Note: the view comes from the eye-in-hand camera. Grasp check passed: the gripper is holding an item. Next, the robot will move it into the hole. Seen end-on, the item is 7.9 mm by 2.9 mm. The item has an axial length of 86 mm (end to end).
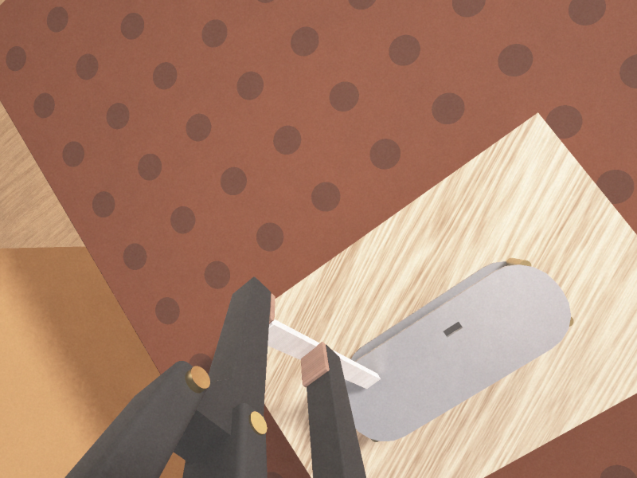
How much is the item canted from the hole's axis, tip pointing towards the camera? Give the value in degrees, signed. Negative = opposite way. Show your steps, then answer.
Tip at [372, 381]
50 mm back along its center line: [319, 355]
If it were straight, that would be at [359, 429]
The difference has a component of 63.2 px nearer to the camera
At about 2.81 px/mm, that's 63.2 / 2.81 = 22.5 mm
Its back end leans asin(22.5 / 50) = 27° that way, so its tip points further from the camera
Final answer: -27
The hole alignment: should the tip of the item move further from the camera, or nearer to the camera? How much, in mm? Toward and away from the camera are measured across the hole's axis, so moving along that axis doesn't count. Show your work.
Tip at [372, 381], hole at [452, 329]
Gap along the axis ≈ 2.3 mm
Pushed straight in, it lands at [372, 379]
Its miss has a component of 53.6 px further from the camera
Scale that way ≈ 2.2 px/mm
Offset = 53.6 / 2.2 = 24.4 mm
Final answer: 24.4 mm nearer
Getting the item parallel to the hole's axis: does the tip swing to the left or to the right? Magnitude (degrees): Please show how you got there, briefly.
Tip at [372, 381]
50 mm back along its center line: [319, 355]
If it were straight, that would be at [359, 429]
The difference has a component of 43.3 px to the left
At about 2.78 px/mm, that's 43.3 / 2.78 = 15.6 mm
Its back end leans asin(15.6 / 50) = 18° that way, so its tip points to the right
Final answer: 18° left
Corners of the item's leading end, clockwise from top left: [364, 383], [377, 373], [380, 379], [367, 389]
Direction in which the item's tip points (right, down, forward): [0.49, 0.44, 0.75]
